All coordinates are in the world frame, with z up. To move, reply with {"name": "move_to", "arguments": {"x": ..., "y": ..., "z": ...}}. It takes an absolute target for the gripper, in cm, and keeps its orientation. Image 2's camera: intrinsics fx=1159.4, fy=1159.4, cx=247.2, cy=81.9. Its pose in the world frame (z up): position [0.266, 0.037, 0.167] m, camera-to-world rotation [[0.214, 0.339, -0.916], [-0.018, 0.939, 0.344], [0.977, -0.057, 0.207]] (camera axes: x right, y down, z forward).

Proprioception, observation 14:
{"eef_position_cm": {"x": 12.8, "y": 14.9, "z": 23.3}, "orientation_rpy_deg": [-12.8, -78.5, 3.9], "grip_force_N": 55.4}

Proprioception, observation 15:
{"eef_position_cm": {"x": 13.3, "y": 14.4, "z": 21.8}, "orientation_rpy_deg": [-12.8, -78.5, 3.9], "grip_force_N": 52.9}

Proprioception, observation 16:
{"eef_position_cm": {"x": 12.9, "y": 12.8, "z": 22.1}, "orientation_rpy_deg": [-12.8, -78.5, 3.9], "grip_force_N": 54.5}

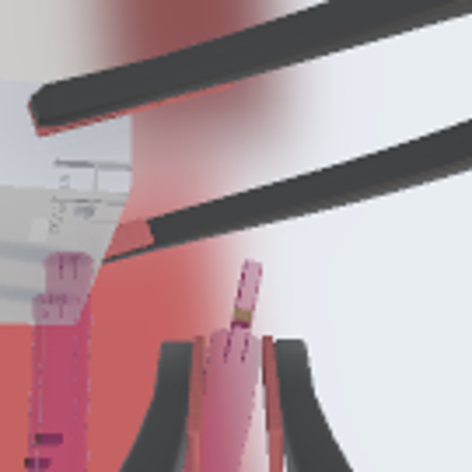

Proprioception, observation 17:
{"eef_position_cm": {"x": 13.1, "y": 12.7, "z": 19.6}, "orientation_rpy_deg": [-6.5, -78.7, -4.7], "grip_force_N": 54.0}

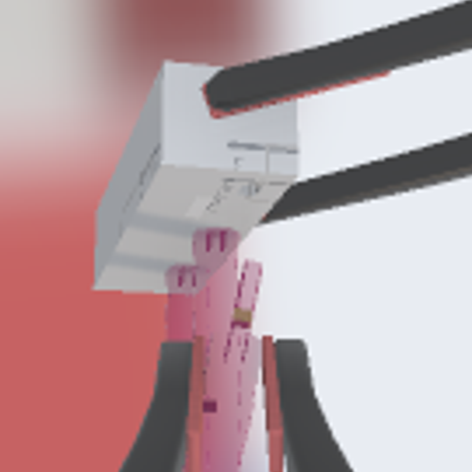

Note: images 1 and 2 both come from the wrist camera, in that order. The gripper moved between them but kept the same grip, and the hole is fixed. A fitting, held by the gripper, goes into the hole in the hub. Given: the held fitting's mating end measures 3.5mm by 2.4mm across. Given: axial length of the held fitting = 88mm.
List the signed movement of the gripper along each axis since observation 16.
{"x": 0.2, "y": -0.1, "z": -2.5}
